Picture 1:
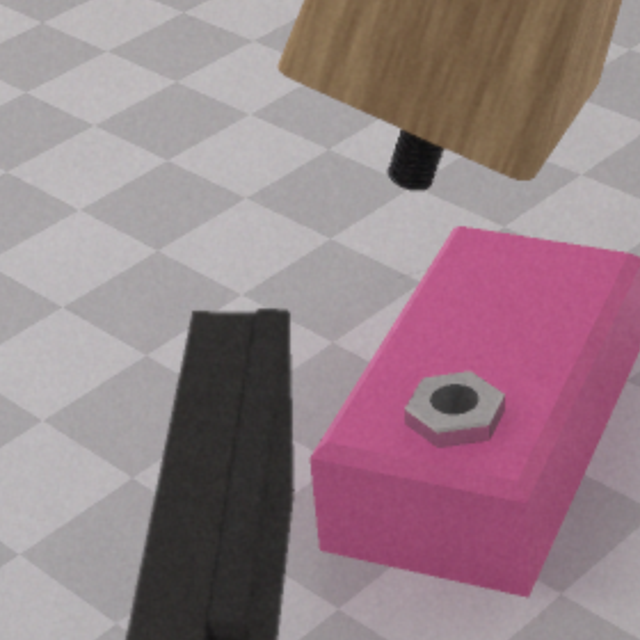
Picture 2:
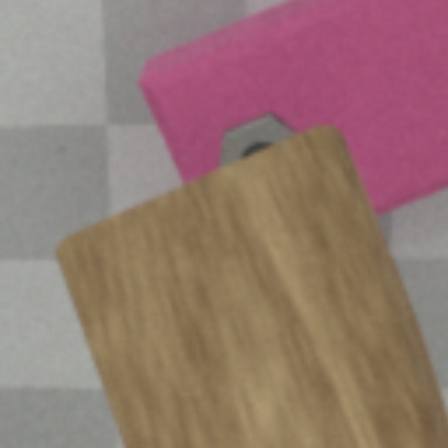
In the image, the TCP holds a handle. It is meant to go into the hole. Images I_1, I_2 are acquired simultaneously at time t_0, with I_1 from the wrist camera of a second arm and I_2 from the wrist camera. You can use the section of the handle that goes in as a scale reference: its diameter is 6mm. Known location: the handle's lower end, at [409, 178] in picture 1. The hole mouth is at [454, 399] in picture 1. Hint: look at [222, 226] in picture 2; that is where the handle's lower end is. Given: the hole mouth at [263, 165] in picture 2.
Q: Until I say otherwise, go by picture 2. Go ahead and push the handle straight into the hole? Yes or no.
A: No. Tilt the handle's back end 13° left and 13° up in the image, pivoting on its tip. Move the handle 0.004 m right and 0.002 m down in the image. Then push it straight in.
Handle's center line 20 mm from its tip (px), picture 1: [455, 42]
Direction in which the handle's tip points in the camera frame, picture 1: [-0.26, 0.77, 0.58]
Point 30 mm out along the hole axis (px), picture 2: [259, 225]
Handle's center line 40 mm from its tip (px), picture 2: [292, 433]
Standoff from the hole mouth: 0.037 m
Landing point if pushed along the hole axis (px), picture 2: [233, 152]
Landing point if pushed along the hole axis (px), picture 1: [423, 408]
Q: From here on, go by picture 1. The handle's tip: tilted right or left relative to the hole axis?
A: Left
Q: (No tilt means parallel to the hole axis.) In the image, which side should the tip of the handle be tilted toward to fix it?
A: Right
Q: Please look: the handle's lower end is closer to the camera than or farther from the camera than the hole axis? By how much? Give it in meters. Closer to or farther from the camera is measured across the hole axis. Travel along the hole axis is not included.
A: Closer, 0.002 m
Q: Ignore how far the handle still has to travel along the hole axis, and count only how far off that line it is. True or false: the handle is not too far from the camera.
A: True
